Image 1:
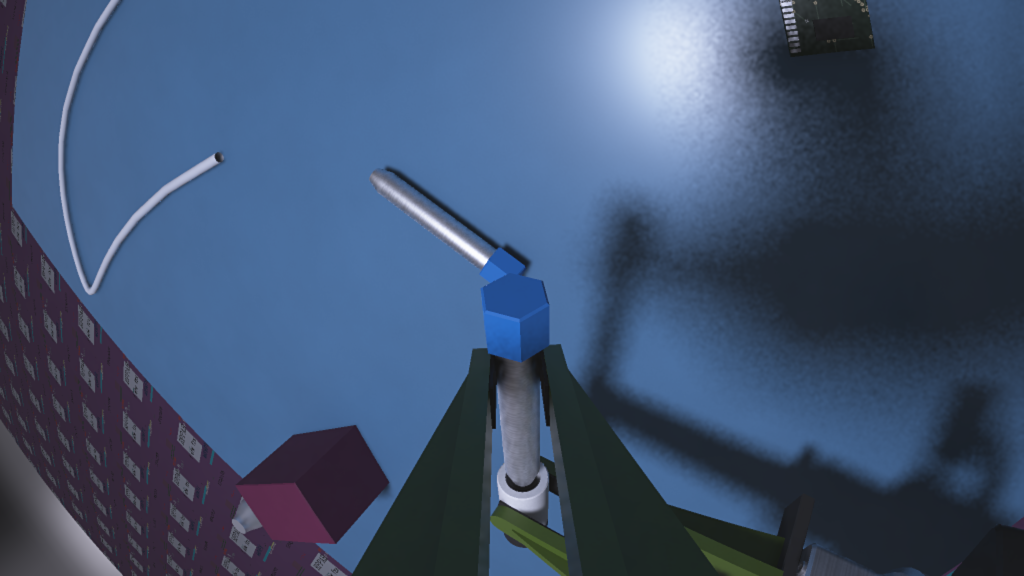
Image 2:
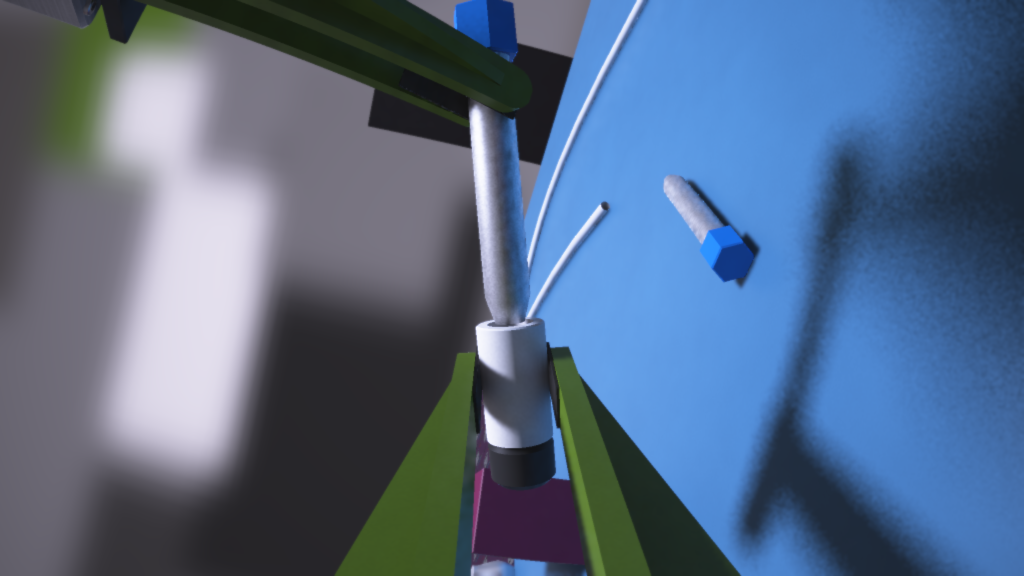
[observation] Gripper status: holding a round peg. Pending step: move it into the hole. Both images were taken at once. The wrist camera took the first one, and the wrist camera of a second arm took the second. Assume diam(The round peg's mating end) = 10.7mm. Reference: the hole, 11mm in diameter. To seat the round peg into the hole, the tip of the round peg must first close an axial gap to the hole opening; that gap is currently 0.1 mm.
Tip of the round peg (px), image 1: x=522, y=476
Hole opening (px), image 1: x=522, y=476
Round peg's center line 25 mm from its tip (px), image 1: x=520, y=431
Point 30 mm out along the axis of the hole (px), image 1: x=520, y=421
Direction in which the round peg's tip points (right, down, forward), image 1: [0.04, 0.75, 0.66]
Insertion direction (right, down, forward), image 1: [0.04, 0.75, 0.66]
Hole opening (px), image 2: x=510, y=322
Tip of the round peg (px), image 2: x=510, y=322
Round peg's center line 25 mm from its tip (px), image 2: x=500, y=215
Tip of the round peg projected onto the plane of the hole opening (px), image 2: x=510, y=322
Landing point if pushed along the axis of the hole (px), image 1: x=522, y=476
